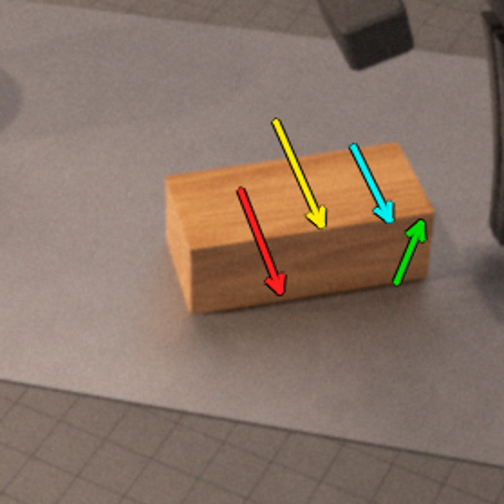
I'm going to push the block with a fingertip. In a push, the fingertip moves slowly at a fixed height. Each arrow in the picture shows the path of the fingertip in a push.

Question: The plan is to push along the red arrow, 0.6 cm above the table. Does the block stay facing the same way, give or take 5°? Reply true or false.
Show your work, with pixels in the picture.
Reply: The push goes from (240, 190) to (280, 291).
In the picture, it goes mostly down.
The center of mass is at (296, 226). Projected to the push's height, it's at (295, 248).
The push's line passes left of the center of mass.
Pushing down, left of the center of mass, turns it counterclockwise.
Answer: false
